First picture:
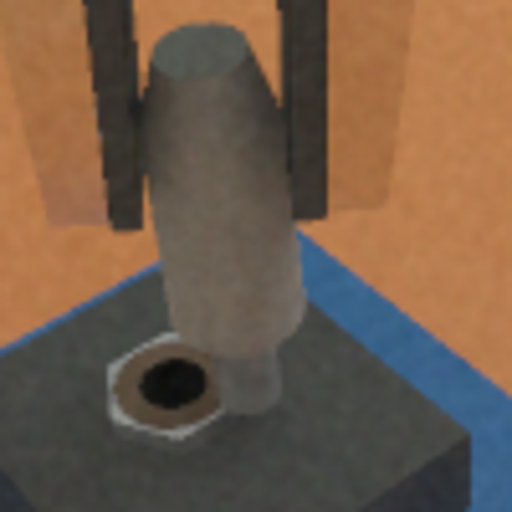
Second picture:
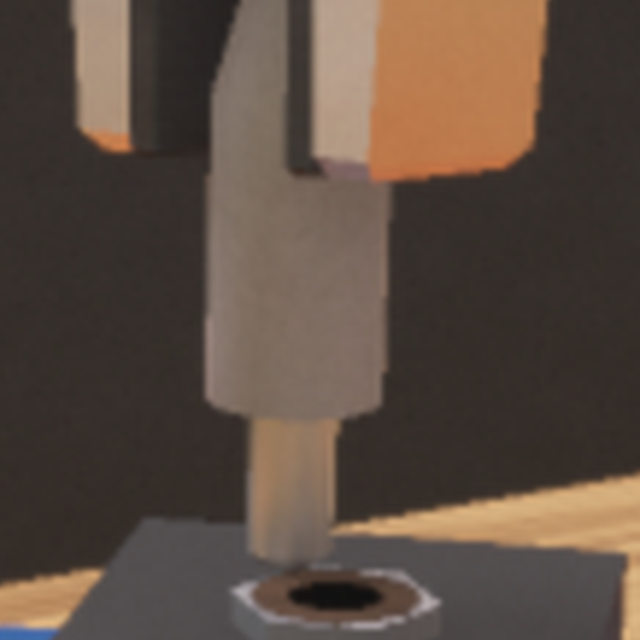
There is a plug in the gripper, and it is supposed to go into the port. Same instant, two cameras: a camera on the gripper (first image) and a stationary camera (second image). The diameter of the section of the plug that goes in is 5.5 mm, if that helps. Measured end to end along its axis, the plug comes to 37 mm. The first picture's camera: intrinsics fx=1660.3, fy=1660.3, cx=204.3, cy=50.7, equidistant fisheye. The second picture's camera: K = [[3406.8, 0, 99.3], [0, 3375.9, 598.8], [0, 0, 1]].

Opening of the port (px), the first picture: [173, 383]
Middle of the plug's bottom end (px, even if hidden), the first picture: [250, 397]
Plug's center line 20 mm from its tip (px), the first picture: [225, 226]
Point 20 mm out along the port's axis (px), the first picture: [144, 214]
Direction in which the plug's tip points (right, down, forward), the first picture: [0.12, 0.81, 0.58]
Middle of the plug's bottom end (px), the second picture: [288, 561]
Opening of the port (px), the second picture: [335, 596]
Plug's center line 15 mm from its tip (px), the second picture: [295, 335]
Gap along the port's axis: 0.2 mm
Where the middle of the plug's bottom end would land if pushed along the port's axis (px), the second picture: [288, 563]
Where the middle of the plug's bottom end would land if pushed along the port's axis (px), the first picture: [251, 399]
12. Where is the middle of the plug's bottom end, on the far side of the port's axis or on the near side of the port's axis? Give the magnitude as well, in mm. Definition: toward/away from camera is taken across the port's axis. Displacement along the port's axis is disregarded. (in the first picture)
3.2 mm to the near side
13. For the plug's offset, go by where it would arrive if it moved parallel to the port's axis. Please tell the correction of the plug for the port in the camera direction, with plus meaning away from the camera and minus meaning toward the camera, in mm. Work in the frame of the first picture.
+3.2 mm
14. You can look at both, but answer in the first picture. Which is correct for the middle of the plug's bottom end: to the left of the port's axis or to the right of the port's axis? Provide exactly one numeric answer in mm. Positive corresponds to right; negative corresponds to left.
+6.5
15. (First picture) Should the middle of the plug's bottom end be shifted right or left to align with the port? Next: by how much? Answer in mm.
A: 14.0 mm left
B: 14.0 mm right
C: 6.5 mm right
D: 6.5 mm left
D
